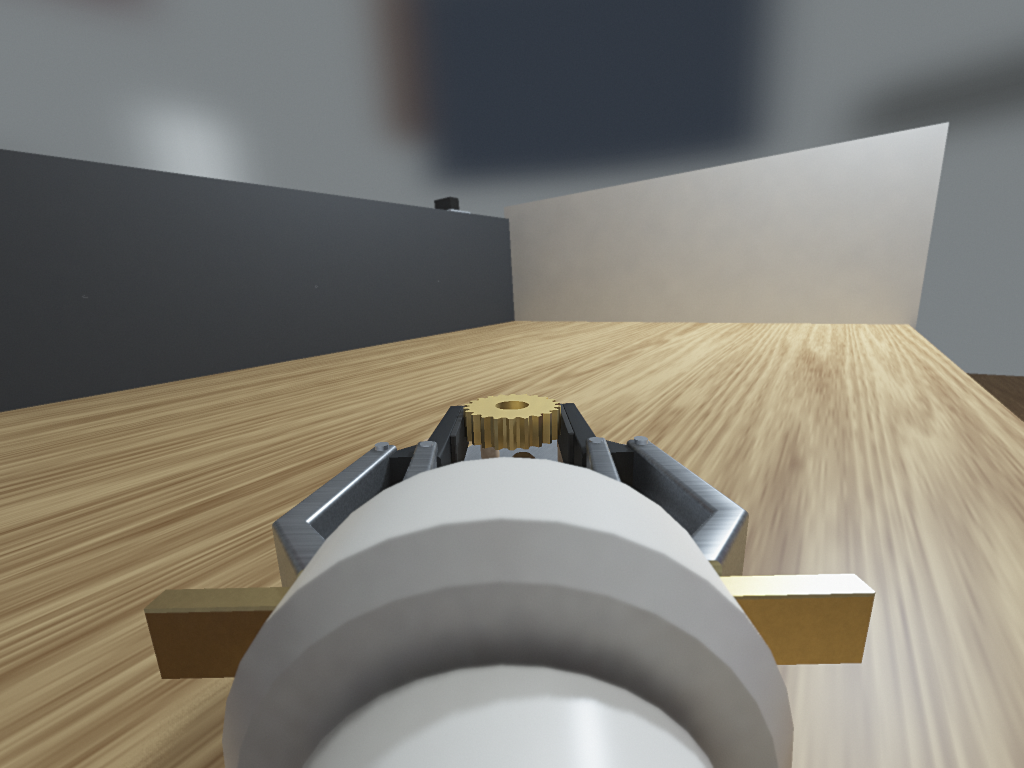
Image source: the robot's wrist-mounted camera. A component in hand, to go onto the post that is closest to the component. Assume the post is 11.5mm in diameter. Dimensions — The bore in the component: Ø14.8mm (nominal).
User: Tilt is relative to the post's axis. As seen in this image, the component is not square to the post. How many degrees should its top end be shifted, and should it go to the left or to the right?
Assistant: 2 degrees, to the left

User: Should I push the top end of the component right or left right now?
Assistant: Left

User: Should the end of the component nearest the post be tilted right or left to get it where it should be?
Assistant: right

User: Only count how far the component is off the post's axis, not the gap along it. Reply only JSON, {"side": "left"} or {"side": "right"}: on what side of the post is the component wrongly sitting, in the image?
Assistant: {"side": "left"}

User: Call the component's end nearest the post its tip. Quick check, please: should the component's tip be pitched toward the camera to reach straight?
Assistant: No

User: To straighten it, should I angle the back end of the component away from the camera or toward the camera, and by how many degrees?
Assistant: Toward the camera, 2 degrees

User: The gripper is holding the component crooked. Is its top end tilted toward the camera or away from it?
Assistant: away
